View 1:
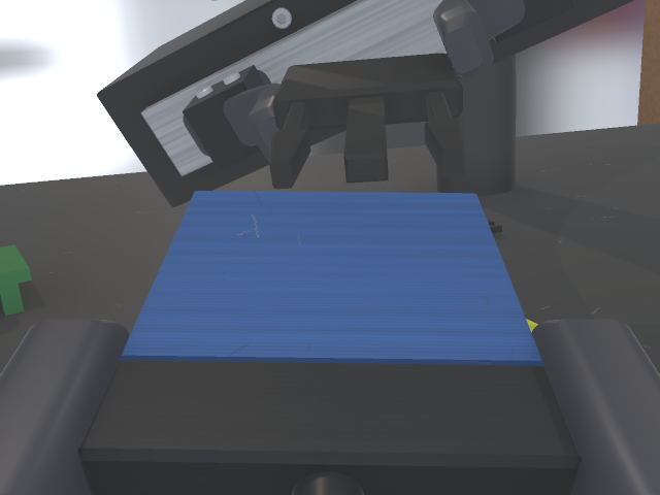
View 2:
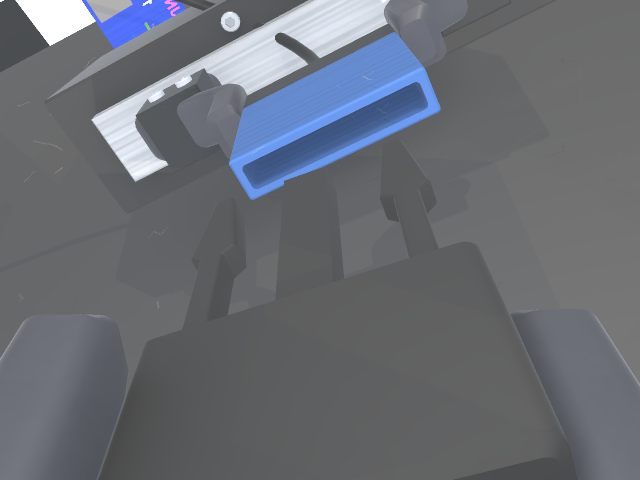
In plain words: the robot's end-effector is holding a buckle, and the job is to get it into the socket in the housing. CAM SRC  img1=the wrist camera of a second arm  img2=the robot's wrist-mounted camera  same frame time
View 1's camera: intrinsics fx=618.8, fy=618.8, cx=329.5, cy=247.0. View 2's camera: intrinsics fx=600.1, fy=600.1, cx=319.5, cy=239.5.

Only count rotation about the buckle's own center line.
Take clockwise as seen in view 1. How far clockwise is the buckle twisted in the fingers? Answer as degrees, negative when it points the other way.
21

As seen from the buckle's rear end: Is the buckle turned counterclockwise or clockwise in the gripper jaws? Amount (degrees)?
21° counterclockwise
